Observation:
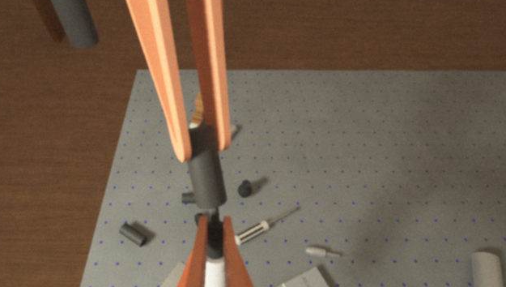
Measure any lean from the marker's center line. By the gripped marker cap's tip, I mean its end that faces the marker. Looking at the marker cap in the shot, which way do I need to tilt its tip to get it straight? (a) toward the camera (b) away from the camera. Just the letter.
b
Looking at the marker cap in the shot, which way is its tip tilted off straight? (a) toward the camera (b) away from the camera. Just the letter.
a
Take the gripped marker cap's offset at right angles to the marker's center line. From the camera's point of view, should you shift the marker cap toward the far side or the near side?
The far side
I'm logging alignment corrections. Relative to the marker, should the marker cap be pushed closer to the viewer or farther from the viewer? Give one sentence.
It should be pushed farther from the viewer.
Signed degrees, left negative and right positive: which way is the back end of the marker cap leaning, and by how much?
-11°
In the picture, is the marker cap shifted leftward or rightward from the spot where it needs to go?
It's shifted leftward.
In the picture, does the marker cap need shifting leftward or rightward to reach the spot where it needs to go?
It needs shifting rightward.
